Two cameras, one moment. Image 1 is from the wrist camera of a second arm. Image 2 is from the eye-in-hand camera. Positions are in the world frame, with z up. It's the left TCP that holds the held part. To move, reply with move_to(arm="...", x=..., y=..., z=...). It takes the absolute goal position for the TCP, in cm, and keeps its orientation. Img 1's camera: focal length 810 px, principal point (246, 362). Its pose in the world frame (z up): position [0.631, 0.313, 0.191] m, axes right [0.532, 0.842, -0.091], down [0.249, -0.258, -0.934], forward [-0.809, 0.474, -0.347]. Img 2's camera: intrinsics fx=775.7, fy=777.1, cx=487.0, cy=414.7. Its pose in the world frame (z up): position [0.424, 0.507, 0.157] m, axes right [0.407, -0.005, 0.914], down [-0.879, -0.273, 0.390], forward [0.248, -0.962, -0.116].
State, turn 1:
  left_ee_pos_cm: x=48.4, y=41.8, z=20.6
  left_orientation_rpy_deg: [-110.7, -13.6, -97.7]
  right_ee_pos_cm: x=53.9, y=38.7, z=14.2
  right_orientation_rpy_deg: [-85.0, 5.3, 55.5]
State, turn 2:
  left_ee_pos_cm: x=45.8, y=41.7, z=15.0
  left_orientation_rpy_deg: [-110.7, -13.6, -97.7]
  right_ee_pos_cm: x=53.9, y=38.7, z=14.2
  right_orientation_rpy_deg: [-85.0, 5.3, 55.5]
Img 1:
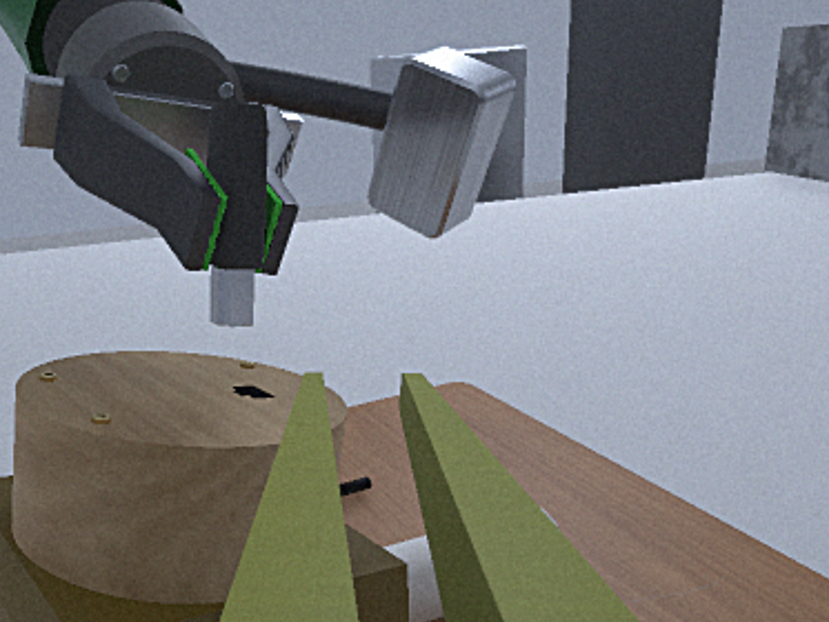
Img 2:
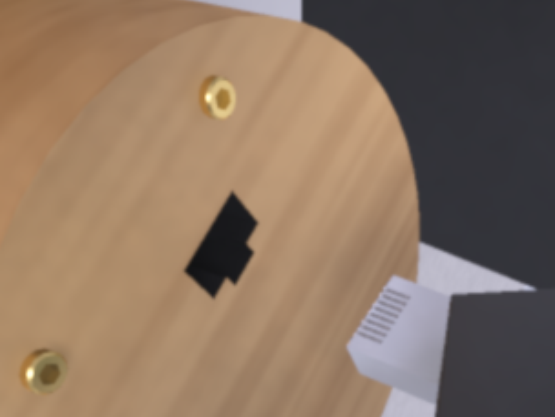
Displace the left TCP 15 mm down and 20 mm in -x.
move_to(arm="left", x=43.8, y=41.7, z=13.5)
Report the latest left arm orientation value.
[-110.7, -13.6, -97.7]
